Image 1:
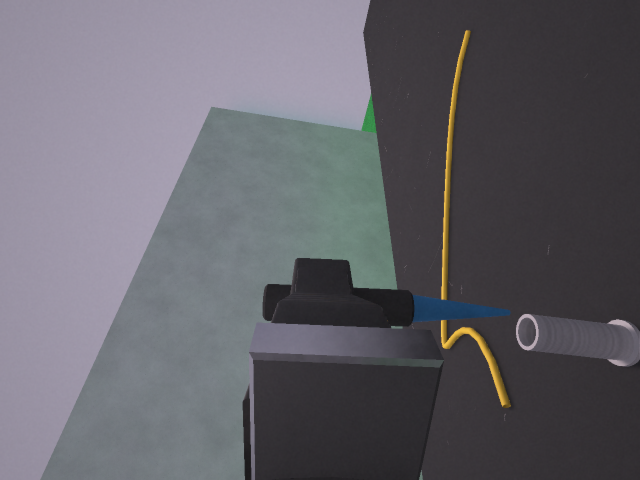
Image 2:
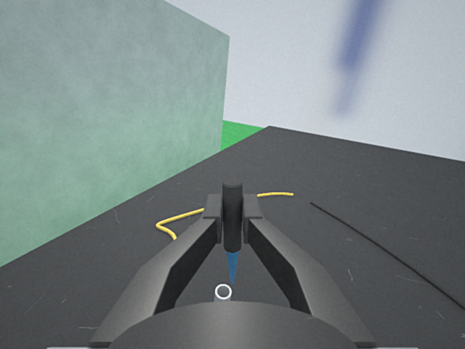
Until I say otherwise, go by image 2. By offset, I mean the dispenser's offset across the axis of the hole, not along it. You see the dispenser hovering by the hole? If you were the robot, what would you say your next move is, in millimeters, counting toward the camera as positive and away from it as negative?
+1.8 mm

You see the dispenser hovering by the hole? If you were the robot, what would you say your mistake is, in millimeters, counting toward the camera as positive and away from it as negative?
-1.8 mm

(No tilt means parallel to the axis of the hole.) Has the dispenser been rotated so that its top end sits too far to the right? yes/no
no

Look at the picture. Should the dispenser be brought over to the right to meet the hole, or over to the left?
left

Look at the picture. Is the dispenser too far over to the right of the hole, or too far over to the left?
right

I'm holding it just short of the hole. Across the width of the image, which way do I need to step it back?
To the left.

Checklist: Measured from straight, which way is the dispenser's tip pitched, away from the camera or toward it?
The tip is pitched 2° toward the camera.

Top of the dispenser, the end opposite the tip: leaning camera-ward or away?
Away

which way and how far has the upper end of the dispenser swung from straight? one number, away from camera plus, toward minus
+2°
